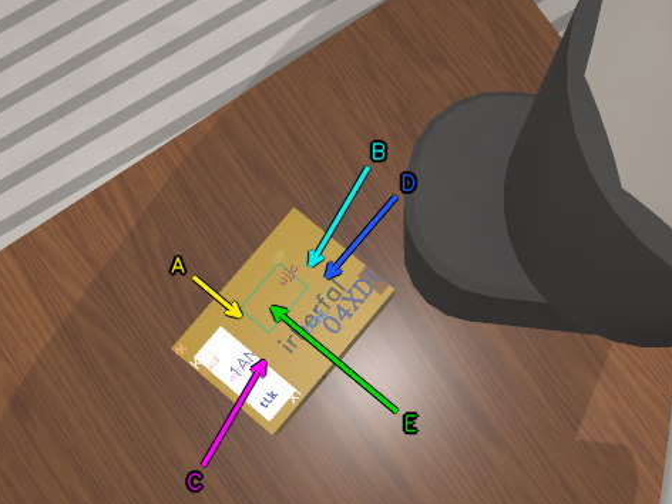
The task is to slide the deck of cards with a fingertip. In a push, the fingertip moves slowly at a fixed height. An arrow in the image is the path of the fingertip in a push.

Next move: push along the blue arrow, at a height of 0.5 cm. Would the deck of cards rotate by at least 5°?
No.
